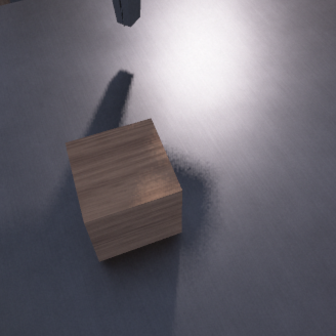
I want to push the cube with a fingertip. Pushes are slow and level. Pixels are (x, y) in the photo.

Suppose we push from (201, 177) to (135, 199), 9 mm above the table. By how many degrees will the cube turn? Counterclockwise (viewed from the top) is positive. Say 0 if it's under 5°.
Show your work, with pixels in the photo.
In the photo, it goes mostly left.
The center of mass is at (125, 189). Projected to the push's height, it's at (128, 202).
The push's line passes through the center of mass.
Pushing left, through the center of mass, slides it with almost no turn.
Answer: 0
